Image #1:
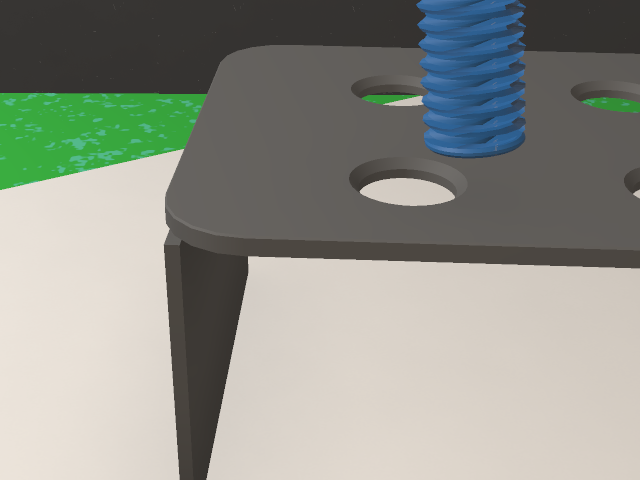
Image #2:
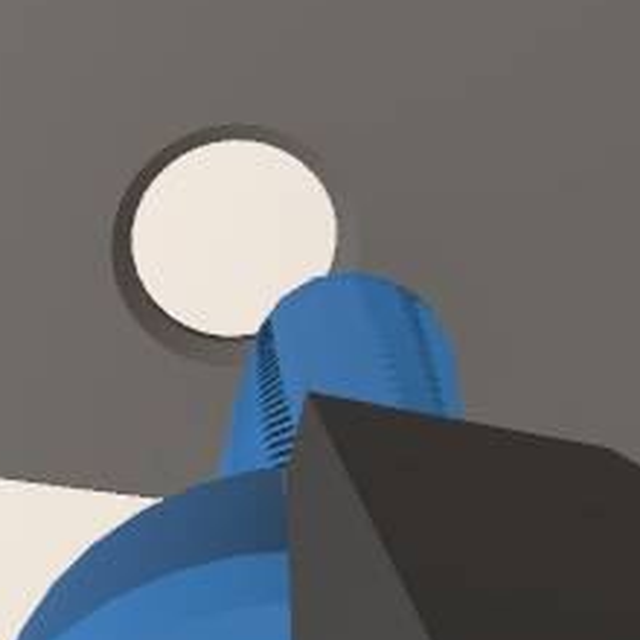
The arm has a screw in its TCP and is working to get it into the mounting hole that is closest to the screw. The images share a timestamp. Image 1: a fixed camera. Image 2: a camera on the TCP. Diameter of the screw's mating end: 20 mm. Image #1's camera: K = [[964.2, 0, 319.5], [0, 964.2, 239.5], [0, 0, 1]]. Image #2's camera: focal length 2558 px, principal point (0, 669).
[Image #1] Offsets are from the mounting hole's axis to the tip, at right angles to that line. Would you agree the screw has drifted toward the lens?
Yes
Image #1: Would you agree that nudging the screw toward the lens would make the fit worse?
Yes
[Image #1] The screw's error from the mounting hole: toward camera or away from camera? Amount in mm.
Toward camera, 6.3 mm.
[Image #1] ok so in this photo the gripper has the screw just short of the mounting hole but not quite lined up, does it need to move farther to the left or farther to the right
farther to the left
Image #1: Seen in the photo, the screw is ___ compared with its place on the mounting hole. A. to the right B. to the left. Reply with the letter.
A
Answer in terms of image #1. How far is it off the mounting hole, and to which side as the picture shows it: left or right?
12.6 mm to the right
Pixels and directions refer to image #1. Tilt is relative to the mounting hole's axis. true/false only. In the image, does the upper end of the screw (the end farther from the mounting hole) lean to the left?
true
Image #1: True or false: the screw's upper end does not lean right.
true
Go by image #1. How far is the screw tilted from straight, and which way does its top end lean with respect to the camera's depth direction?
3 degrees, top end away from the camera
